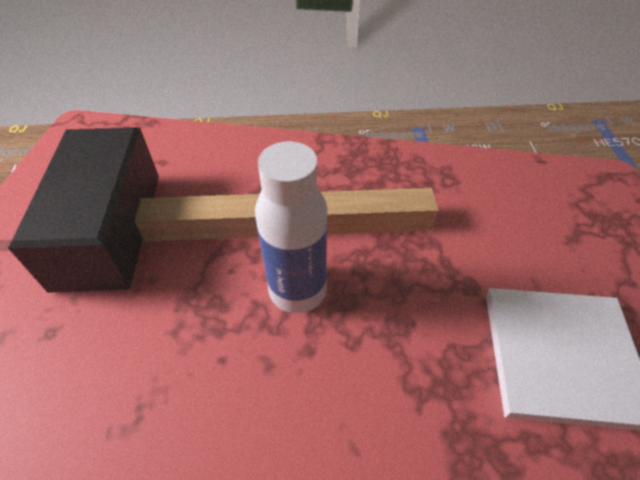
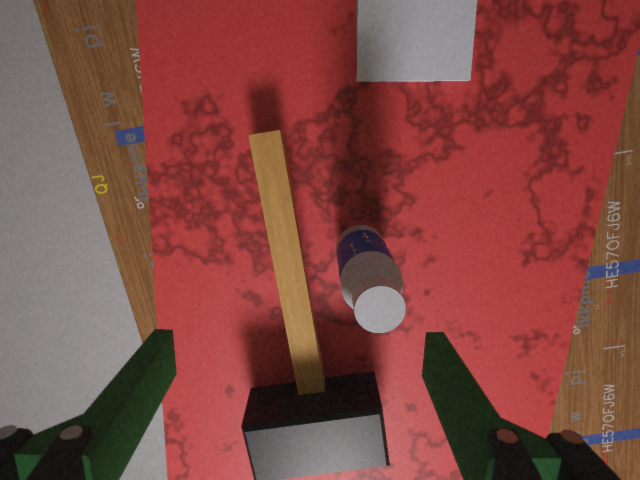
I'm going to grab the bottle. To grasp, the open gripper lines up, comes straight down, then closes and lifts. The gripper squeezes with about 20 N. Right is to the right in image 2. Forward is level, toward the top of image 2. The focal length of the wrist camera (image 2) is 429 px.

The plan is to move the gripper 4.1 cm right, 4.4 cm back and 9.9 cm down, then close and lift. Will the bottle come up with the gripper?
No

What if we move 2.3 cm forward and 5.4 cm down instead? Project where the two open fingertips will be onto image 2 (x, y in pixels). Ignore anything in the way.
[206, 246] and [399, 248]

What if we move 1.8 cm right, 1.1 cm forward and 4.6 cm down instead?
[244, 277] and [441, 280]
